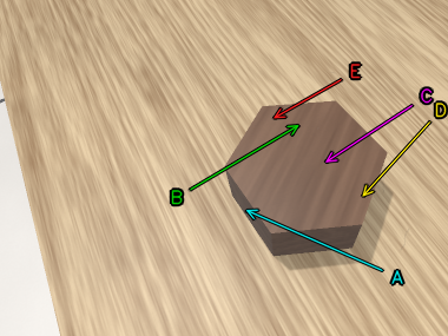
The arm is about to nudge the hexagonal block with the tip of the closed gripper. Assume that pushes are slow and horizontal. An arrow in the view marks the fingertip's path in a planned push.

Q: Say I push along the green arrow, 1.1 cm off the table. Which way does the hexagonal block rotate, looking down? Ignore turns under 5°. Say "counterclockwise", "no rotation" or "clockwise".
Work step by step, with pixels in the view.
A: The push goes from [190, 189] to [297, 125].
In the view, it goes mostly right.
The center of mass is at [305, 175].
The push's line passes above the center of mass.
Pushing right, above the center of mass, turns it clockwise.
Answer: clockwise
